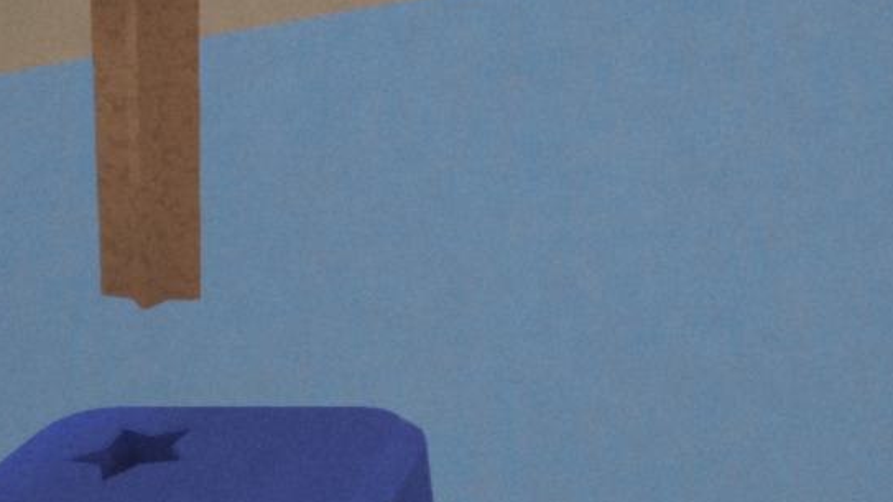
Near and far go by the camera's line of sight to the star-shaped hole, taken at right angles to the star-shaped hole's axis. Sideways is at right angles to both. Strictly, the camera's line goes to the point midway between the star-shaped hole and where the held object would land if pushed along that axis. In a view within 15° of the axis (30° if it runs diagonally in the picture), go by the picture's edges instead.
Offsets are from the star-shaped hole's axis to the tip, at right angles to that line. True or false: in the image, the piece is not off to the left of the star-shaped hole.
True
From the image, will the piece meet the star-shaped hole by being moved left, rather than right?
Yes
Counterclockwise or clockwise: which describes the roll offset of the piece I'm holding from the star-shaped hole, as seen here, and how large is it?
Counterclockwise, 14°.
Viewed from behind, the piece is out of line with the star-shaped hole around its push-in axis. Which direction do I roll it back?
Clockwise
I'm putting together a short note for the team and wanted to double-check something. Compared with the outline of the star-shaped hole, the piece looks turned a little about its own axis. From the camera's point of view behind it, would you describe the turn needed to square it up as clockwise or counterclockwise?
Clockwise
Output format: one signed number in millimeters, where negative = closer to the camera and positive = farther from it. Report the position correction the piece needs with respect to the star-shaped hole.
-6
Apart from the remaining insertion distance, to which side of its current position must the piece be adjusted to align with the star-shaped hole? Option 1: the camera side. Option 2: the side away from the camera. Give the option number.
1
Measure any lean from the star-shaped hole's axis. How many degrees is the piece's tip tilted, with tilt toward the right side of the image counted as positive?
-8°
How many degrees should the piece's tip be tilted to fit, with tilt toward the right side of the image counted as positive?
8°
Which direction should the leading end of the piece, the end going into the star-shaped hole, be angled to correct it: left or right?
right
